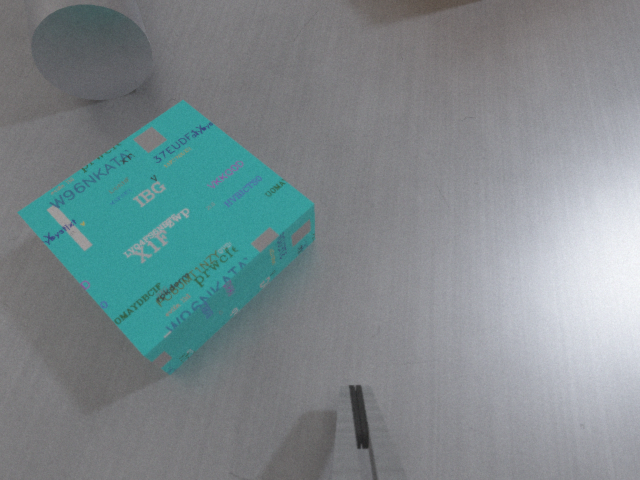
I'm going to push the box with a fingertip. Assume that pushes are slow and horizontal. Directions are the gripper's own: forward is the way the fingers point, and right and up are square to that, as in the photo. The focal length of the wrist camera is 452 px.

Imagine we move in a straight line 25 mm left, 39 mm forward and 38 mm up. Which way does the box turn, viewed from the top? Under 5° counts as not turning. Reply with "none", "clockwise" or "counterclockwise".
counterclockwise

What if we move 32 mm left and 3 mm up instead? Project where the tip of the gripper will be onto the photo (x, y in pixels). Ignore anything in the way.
(235, 385)

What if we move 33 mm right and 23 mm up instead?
(483, 314)

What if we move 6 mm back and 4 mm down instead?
(356, 418)

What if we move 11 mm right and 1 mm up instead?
(394, 386)

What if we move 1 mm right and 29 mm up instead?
(360, 294)
